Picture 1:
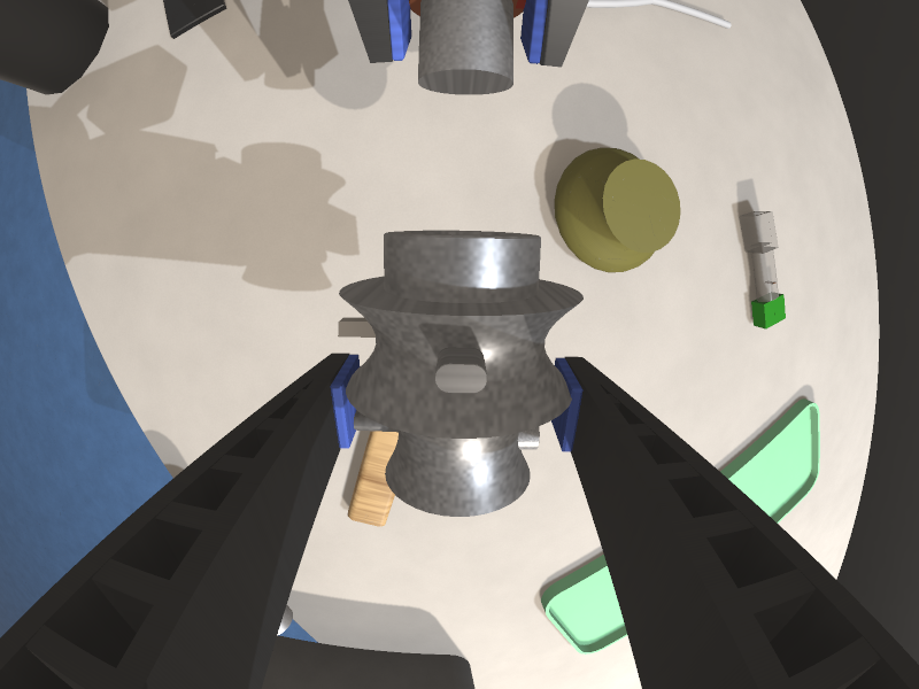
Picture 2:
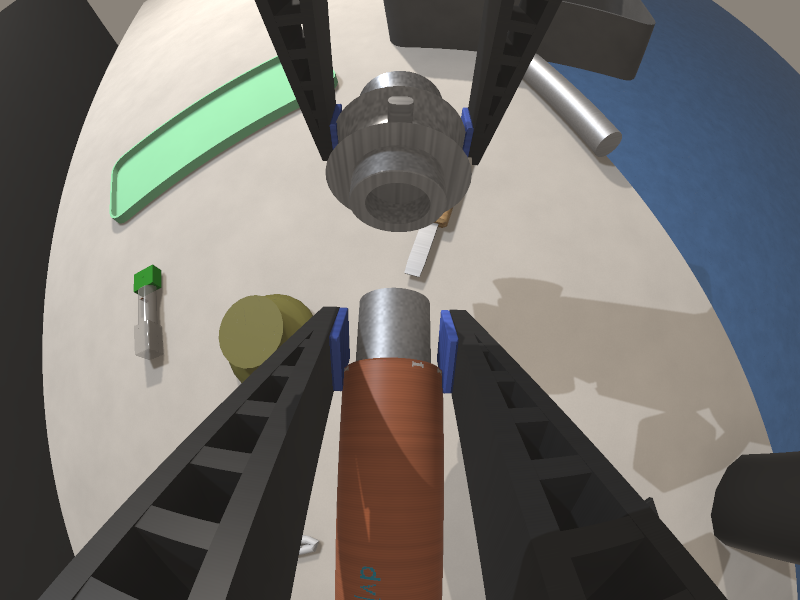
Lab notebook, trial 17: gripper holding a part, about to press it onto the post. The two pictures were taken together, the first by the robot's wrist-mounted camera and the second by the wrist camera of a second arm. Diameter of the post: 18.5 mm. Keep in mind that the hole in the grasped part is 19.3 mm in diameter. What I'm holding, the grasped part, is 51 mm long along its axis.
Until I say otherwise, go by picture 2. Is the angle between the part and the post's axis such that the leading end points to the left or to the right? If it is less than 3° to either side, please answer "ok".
ok
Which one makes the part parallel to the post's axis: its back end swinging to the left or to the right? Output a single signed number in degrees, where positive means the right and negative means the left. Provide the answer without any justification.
0
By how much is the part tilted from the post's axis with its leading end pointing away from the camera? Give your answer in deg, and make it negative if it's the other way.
2
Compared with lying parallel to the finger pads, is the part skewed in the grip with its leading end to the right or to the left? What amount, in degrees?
0°
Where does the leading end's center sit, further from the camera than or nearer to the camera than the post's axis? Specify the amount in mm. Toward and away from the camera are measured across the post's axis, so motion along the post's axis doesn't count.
nearer, 5.2 mm
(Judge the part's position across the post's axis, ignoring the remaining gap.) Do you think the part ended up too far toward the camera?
Yes
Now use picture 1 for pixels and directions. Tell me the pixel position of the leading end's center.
(462, 232)
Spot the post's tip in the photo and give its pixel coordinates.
(465, 83)
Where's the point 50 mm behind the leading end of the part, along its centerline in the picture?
(457, 465)
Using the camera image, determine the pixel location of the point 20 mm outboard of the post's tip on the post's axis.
(463, 180)
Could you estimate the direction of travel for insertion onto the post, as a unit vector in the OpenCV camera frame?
[0.02, -0.94, -0.34]
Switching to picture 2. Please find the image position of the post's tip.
(394, 304)
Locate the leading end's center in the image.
(397, 204)
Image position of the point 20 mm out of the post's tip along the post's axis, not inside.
(396, 242)
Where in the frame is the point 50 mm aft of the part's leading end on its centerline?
(400, 107)
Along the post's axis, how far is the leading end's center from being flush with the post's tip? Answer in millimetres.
30.0 mm
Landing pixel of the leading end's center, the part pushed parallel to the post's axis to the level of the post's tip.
(395, 295)
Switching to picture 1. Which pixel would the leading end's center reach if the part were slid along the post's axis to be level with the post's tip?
(465, 75)
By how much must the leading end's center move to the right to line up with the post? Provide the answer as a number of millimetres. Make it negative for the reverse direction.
0.1
